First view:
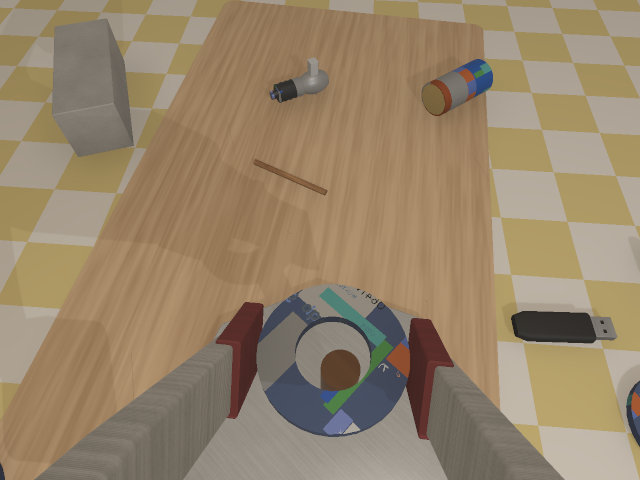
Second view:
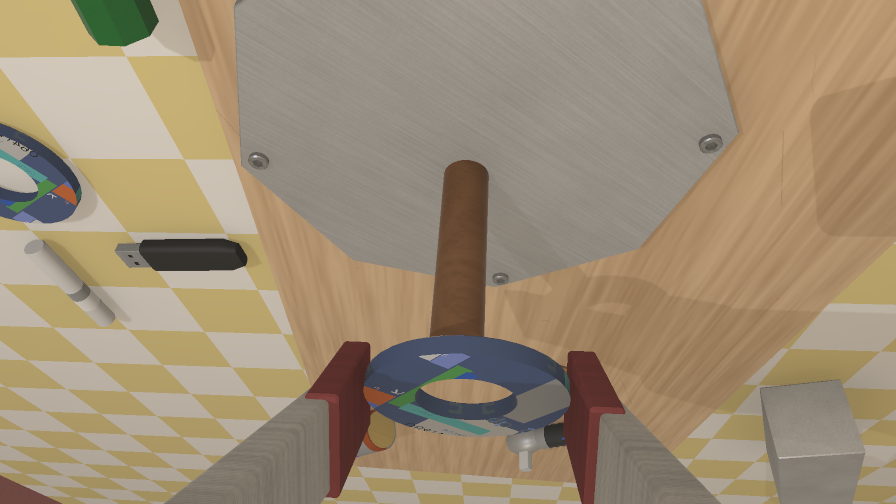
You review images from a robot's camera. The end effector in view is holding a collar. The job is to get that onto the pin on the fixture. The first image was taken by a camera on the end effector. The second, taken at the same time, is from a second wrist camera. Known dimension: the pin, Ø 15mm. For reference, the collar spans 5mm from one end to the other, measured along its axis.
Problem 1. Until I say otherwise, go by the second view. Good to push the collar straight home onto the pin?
Yes. It's lined up and straight, so push it straight on.
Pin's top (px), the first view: (340, 368)
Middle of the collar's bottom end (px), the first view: (332, 356)
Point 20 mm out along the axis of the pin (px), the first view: (343, 350)
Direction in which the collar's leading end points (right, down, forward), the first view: [0.00, 0.55, 0.84]
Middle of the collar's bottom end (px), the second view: (466, 383)
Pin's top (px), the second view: (456, 341)
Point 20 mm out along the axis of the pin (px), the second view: (452, 412)
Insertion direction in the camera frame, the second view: [0.06, -0.80, 0.59]
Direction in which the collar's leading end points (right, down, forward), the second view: [0.06, -0.80, 0.59]
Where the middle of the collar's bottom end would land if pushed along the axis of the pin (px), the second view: (468, 342)
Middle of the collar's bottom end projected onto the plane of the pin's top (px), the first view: (331, 367)
